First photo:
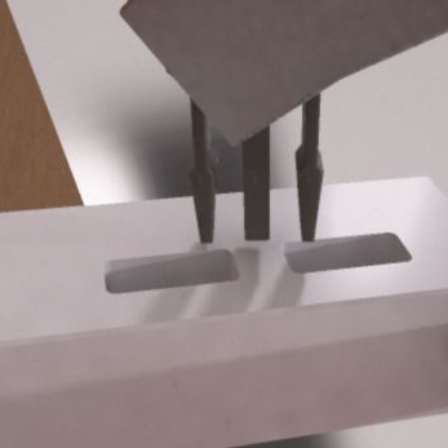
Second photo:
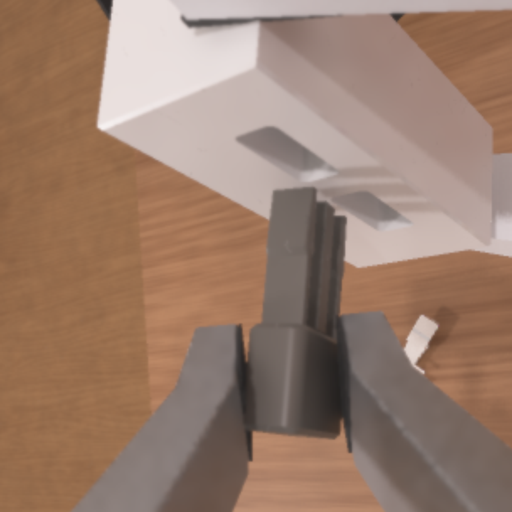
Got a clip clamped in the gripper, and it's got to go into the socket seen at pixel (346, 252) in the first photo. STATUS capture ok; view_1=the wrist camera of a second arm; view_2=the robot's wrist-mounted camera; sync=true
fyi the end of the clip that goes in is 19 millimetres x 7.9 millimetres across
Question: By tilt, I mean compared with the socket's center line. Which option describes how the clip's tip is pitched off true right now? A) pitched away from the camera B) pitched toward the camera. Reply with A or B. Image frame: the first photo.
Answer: B

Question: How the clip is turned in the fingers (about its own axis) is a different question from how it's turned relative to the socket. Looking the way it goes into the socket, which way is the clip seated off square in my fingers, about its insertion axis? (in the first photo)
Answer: Counterclockwise

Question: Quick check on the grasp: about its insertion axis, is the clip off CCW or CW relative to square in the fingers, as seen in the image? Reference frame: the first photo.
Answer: CCW

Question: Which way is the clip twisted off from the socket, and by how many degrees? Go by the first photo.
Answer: Clockwise, 13°

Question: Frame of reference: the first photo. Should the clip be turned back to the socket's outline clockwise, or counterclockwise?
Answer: counterclockwise

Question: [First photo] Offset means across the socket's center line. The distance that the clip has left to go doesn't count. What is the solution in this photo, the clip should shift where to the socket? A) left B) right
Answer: B

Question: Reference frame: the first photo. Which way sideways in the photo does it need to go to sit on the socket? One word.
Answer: right

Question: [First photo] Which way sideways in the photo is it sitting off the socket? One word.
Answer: left

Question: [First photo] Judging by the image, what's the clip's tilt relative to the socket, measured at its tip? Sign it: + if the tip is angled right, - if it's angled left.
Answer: 3°

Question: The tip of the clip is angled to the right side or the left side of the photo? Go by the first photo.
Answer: It is angled to the right side.

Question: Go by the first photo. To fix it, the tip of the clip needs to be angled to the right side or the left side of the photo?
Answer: It needs to be angled to the left side.
